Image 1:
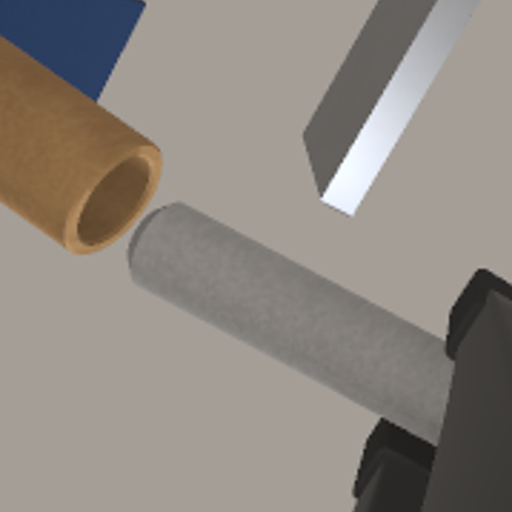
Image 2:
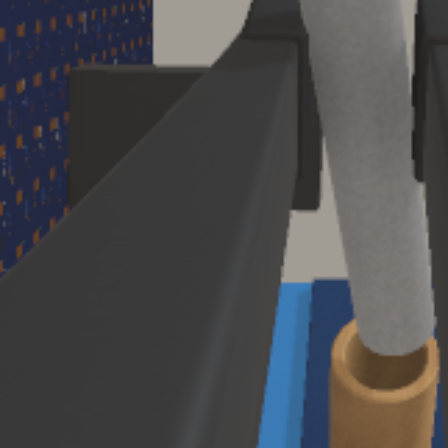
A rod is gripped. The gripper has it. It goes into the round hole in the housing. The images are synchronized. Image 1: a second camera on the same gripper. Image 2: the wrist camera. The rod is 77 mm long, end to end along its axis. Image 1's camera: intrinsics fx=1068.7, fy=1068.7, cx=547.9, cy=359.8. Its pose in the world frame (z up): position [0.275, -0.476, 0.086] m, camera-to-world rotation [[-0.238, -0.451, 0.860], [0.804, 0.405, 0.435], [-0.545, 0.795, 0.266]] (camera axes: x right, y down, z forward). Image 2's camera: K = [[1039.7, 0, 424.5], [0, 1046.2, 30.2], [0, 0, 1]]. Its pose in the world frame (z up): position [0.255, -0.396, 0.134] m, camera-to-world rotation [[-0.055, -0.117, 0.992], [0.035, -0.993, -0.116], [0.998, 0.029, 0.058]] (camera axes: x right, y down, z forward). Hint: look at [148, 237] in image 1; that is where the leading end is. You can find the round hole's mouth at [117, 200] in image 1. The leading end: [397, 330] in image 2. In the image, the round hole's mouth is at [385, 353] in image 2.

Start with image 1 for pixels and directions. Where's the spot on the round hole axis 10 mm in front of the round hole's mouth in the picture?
[177, 243]
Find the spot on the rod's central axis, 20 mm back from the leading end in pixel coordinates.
[278, 306]
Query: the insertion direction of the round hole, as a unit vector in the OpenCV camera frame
[-0.82, -0.57, 0.03]
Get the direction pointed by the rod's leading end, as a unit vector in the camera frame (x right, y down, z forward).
[-0.88, -0.46, 0.07]
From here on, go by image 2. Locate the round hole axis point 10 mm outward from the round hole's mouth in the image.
[387, 314]
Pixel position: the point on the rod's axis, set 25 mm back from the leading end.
[382, 222]
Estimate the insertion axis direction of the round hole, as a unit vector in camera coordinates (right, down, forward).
[-0.06, 0.81, 0.58]
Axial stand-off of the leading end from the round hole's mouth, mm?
6.2 mm
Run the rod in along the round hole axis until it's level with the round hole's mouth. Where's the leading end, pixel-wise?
[395, 355]
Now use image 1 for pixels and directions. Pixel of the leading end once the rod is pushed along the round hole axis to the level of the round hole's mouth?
[110, 211]
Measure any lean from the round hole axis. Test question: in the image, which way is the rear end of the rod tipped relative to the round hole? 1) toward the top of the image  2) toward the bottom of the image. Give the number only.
1
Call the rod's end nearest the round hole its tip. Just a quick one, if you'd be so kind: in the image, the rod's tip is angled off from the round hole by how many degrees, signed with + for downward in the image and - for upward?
+7.0°
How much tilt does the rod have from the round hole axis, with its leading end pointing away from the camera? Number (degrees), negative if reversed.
3.0
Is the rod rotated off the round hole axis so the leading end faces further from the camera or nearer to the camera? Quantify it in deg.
3.0 degrees further
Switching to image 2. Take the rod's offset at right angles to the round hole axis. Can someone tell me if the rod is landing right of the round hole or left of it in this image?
It's landing right of it.
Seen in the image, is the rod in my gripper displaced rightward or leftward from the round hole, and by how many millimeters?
Rightward, 1.7 mm
